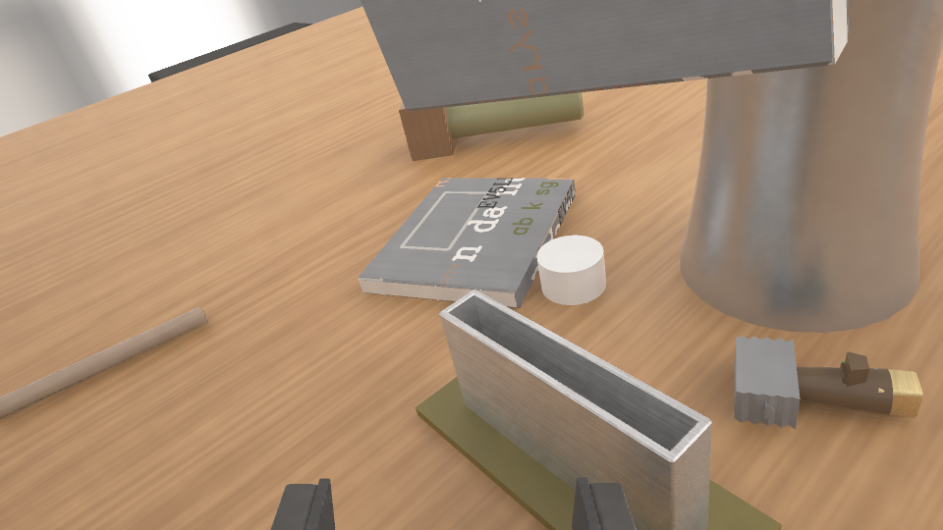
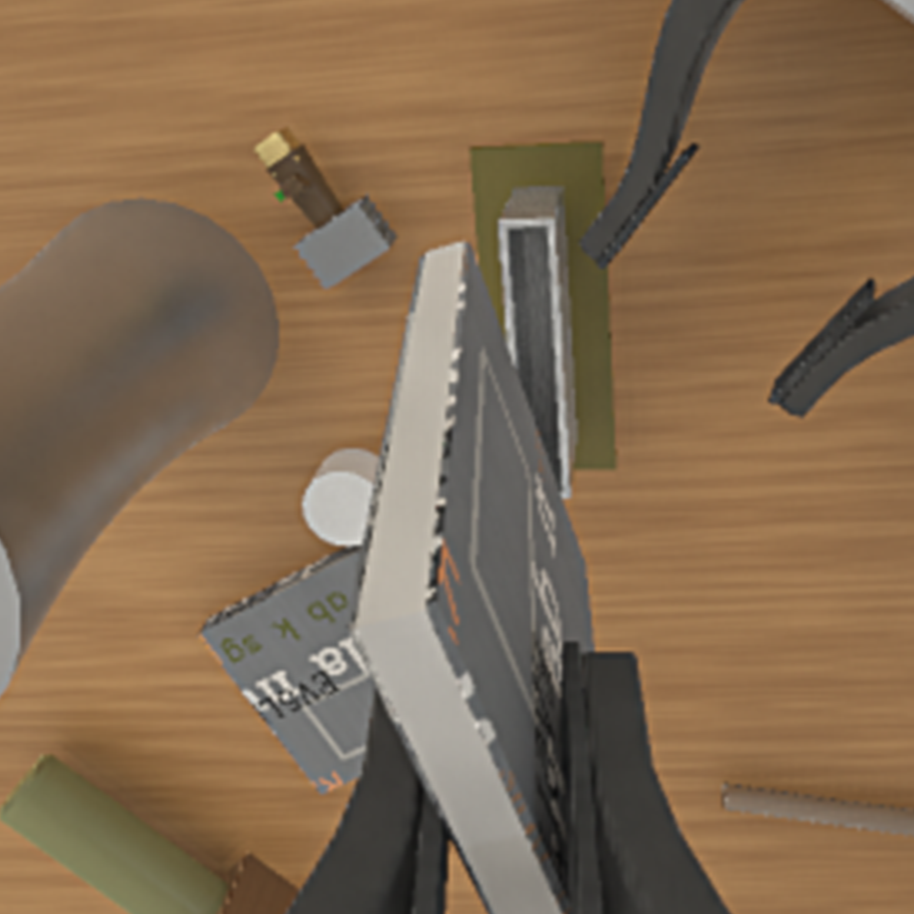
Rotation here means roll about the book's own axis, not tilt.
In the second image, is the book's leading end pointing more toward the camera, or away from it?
away
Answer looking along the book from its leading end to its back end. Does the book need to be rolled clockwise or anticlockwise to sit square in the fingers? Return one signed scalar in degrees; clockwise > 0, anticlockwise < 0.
-18
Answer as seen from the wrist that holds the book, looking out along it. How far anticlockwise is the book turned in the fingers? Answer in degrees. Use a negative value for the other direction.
18
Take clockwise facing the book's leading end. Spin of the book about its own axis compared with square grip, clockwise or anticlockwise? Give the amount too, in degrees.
18° clockwise
